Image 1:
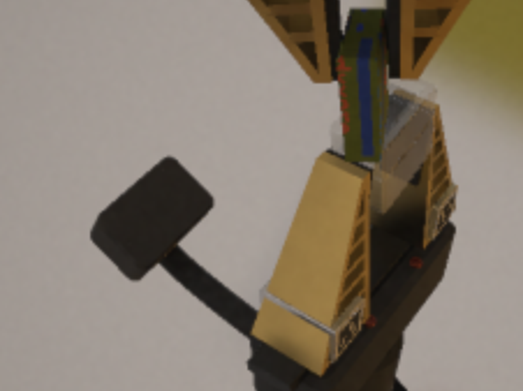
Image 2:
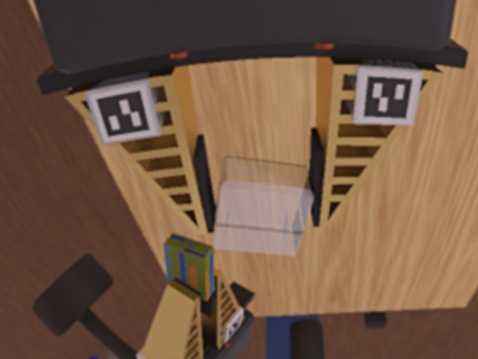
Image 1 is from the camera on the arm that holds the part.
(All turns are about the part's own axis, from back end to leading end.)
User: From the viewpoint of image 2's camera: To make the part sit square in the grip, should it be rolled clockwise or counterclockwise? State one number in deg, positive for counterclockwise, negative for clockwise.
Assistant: -7
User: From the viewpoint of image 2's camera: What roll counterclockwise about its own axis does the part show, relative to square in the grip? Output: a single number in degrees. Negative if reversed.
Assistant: 7
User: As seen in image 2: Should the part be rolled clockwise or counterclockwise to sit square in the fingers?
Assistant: Clockwise
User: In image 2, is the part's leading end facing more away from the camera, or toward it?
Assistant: Toward
